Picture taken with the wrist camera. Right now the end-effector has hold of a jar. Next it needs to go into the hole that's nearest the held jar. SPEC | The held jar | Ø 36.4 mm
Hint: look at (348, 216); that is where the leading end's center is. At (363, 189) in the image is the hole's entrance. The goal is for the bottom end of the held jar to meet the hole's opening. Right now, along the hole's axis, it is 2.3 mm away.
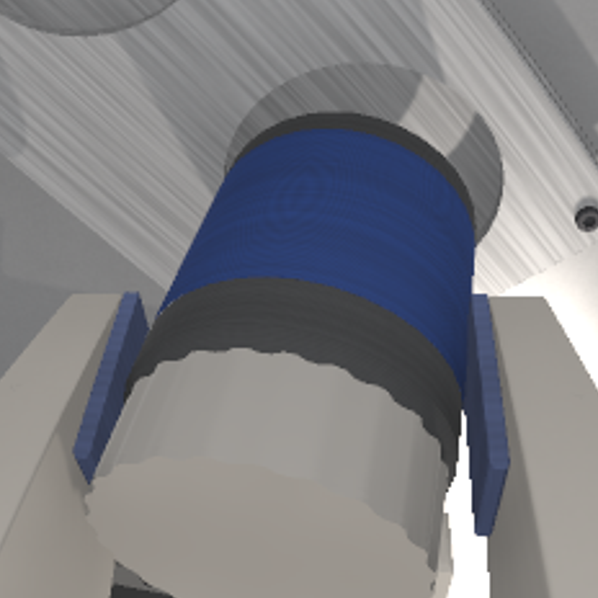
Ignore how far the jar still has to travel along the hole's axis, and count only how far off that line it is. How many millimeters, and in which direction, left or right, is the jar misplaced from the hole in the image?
2.0 mm, left
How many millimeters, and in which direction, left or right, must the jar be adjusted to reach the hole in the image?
2.0 mm, right
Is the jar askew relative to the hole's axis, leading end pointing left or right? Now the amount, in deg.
right, 8°
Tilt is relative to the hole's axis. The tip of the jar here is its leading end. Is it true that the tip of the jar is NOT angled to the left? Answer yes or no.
yes
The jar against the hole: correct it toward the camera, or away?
toward the camera
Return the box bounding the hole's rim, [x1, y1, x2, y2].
[225, 62, 503, 291]
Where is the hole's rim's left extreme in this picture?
(224, 184)
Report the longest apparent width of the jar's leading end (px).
225 px
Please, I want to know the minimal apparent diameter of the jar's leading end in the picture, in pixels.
177 px
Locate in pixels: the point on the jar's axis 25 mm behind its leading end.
(314, 342)
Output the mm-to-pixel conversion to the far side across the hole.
5.7
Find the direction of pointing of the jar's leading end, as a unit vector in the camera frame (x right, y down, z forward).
[0.17, -0.66, 0.73]
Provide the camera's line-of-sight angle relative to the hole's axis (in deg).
35°
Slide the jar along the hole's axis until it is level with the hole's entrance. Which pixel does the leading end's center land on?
(349, 206)
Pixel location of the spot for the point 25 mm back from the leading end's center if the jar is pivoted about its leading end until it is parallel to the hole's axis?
(342, 344)
